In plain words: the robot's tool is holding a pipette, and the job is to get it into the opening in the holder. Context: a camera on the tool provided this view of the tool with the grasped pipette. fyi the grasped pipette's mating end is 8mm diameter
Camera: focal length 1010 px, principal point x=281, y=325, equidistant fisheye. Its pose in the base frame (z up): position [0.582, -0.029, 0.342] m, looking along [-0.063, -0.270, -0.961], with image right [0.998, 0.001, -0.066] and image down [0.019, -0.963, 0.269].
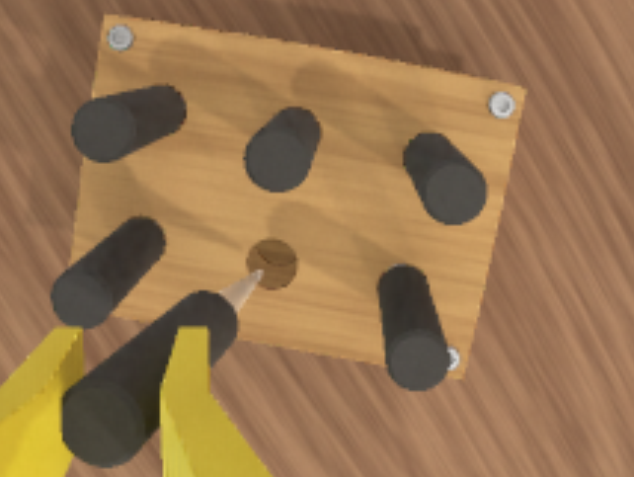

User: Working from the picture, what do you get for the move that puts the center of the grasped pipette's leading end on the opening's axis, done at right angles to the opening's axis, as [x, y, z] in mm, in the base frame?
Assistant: [1.9, -0.8, 0.0]
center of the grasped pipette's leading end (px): x=260, y=272
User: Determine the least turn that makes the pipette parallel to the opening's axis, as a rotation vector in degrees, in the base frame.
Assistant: [2, 6, 0]
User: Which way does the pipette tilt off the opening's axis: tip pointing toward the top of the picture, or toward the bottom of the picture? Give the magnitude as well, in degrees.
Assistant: 2° down
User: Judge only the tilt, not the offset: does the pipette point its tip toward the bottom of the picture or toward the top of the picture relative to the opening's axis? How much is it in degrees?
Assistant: 2° down
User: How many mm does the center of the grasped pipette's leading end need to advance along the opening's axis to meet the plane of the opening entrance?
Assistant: Can't tell exactly when looking along the axis: roughly 5 to 32 mm. A side view would settle it.
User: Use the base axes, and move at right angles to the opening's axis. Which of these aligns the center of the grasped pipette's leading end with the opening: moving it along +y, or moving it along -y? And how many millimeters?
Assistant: 1 mm -y
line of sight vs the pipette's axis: 15°
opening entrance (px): x=271, y=264
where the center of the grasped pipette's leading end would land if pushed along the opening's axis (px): x=264, y=261
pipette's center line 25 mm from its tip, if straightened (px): x=250, y=297
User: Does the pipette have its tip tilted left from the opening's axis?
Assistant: no
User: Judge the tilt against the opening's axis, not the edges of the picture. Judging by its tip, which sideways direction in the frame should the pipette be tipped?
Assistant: Left
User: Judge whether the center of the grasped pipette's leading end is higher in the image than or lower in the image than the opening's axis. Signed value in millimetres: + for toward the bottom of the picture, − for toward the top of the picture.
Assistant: -1
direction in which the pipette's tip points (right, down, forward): [0.17, -0.23, 0.96]
